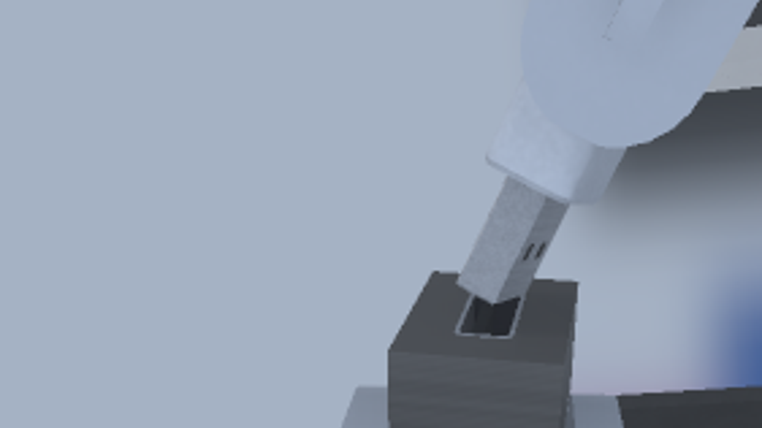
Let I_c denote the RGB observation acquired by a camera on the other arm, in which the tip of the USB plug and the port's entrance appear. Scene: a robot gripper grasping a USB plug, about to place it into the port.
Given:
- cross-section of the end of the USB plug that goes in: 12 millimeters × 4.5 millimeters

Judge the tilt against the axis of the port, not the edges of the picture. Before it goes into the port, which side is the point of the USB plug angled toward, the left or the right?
It's angled toward the left.
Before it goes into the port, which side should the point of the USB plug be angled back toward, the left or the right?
It should be angled back toward the right.
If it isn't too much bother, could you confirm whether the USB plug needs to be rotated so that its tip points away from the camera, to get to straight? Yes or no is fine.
Yes
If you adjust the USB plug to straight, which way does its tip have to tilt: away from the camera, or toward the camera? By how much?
Away from the camera, 7 degrees
